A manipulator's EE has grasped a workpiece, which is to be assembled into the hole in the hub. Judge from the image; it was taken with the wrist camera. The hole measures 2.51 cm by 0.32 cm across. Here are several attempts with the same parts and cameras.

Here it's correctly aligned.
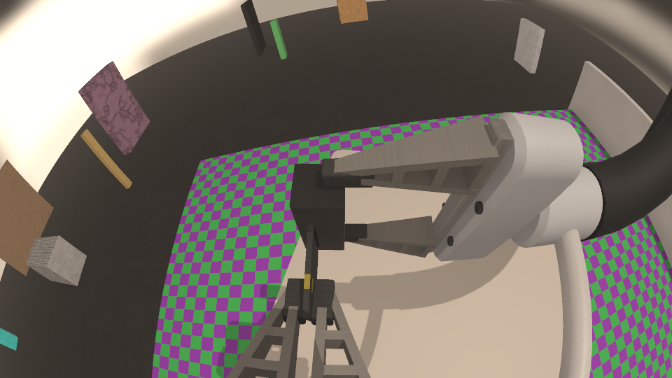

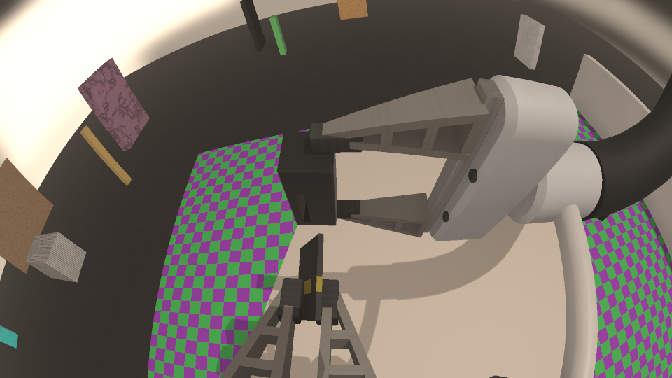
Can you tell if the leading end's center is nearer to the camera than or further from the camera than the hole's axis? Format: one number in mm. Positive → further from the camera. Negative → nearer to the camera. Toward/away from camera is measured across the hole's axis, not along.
6.3

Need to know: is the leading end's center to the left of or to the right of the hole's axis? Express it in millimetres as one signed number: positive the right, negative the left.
3.8

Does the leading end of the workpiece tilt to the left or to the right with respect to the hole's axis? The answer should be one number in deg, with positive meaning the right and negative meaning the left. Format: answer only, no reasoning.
0
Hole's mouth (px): (303, 209)
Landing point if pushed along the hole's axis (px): (312, 216)
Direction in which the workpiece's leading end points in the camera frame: [0.02, -0.88, 0.48]
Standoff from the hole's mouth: 11.4 mm

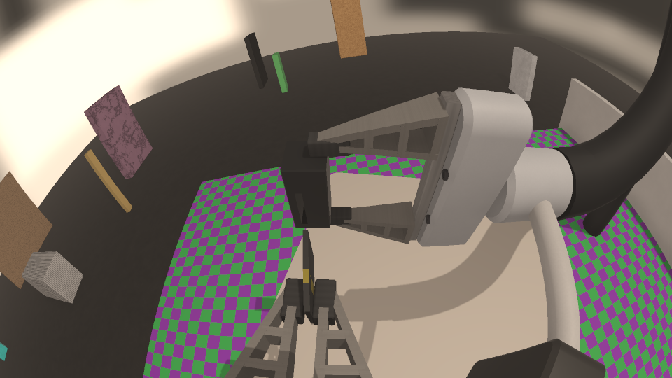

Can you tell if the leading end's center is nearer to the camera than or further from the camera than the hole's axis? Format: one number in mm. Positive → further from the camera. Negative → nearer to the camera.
-3.0

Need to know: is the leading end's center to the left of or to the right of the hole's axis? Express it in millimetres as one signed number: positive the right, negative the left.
4.6

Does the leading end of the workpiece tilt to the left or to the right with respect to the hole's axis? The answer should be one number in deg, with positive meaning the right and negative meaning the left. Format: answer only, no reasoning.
-5
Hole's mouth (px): (301, 209)
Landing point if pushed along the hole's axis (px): (311, 207)
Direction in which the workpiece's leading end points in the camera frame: [-0.07, -0.77, 0.63]
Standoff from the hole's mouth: 19.0 mm

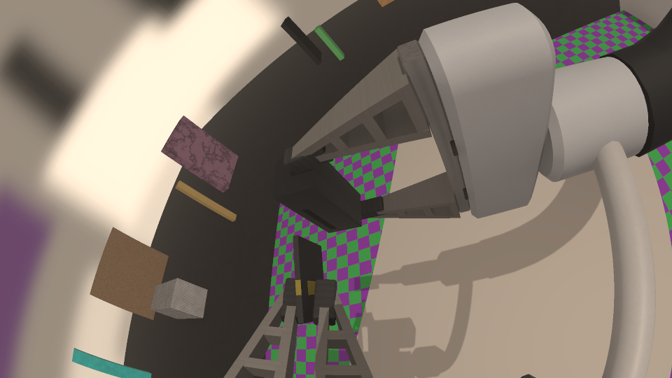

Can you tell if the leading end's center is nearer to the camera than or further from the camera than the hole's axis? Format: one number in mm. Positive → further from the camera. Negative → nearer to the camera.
-7.0

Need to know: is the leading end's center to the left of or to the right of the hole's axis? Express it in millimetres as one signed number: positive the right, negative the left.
-4.9

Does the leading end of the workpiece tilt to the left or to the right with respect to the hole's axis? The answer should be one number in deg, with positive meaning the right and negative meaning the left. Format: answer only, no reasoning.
-5
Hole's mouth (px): (320, 220)
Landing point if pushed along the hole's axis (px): (309, 213)
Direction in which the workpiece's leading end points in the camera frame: [-0.09, -0.91, 0.40]
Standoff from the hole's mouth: 12.5 mm
